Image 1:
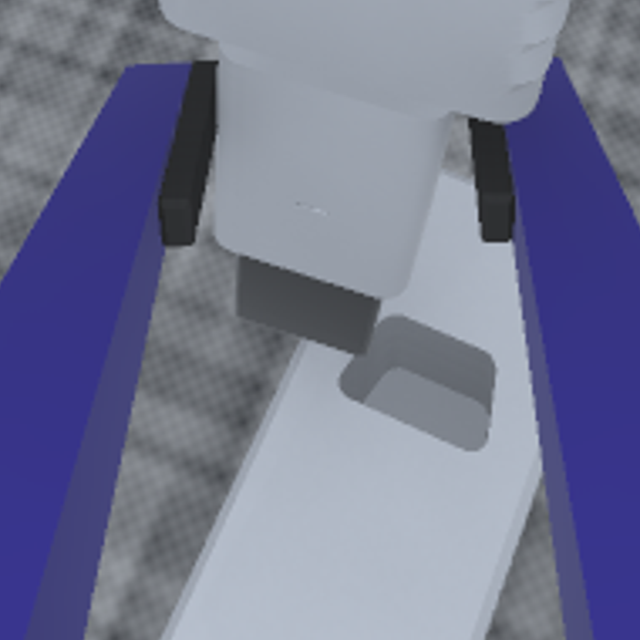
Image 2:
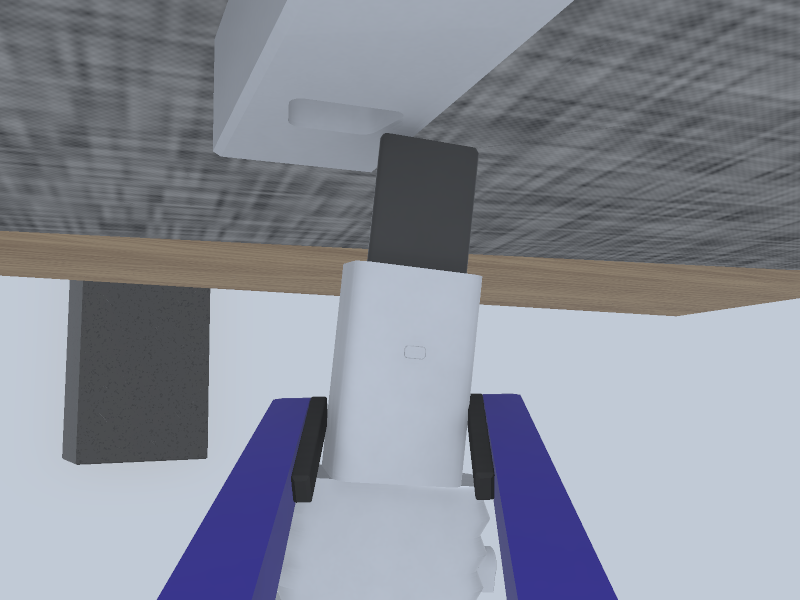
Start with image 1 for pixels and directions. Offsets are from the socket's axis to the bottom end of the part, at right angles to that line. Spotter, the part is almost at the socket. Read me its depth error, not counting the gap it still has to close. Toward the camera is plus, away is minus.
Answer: -8.5 mm
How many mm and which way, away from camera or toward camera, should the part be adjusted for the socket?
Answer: 8.5 mm toward the camera.
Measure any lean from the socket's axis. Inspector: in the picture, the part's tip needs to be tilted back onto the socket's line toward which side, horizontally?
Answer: Right
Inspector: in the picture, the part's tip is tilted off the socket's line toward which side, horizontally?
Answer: Left
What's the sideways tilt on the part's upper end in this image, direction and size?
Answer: Right, 8°
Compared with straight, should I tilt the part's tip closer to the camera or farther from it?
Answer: Farther from the camera.
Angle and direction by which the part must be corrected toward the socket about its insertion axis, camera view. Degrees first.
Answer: 8° clockwise
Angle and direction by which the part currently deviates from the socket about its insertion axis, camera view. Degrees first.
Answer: 8° counterclockwise
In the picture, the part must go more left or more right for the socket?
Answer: More right
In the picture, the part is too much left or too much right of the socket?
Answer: Too much left
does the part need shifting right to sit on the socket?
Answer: yes
